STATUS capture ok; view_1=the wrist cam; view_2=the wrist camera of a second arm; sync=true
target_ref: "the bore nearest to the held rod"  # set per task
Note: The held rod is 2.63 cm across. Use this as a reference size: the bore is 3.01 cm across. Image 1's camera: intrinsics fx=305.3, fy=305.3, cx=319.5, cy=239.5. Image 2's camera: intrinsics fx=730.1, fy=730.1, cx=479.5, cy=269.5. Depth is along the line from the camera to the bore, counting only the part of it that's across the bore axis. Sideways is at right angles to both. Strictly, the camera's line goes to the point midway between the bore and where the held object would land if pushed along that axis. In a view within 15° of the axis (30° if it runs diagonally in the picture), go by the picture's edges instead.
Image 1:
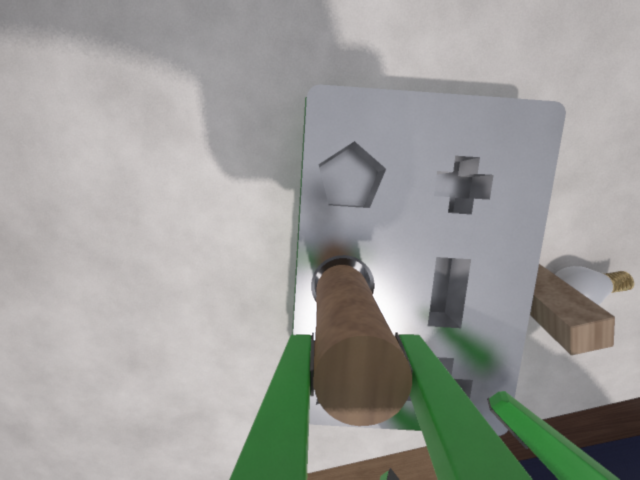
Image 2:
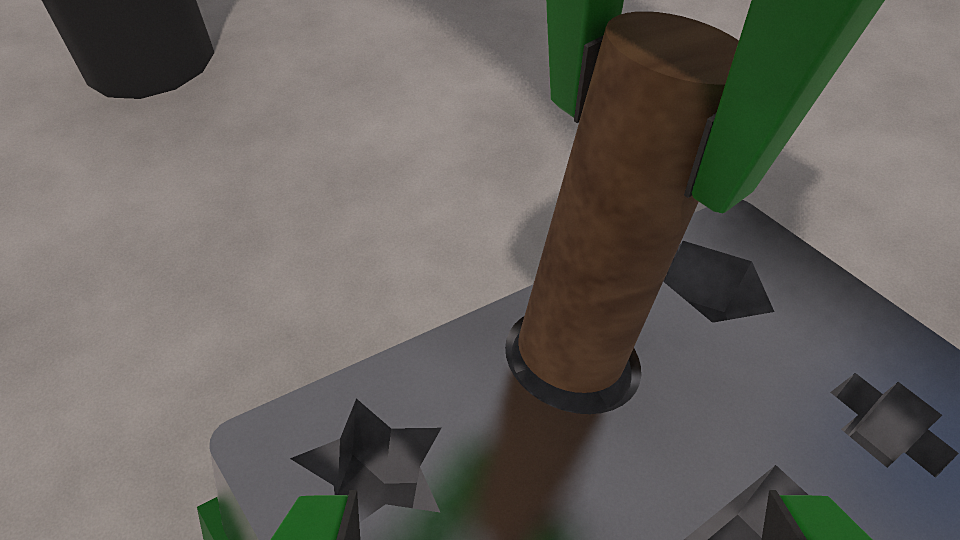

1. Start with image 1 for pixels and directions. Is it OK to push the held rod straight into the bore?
Yes. It's lined up and straight, so slide it straight in.

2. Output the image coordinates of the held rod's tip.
(341, 289)

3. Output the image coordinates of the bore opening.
(342, 286)

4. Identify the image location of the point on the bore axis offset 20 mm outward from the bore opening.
(346, 299)

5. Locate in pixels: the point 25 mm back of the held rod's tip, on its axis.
(345, 307)

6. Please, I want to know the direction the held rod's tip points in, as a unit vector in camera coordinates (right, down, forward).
[0.00, -0.15, 0.99]

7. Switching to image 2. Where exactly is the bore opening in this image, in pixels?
(573, 357)

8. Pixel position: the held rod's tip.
(571, 349)

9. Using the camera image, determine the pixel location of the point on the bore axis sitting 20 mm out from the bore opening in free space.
(594, 299)

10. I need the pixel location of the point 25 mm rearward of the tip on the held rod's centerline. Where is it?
(599, 273)

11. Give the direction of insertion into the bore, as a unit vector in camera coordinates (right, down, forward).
[-0.15, 0.73, 0.67]

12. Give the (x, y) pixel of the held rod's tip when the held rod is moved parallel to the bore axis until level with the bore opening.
(569, 356)

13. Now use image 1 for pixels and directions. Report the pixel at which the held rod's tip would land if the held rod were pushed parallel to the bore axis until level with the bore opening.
(341, 287)
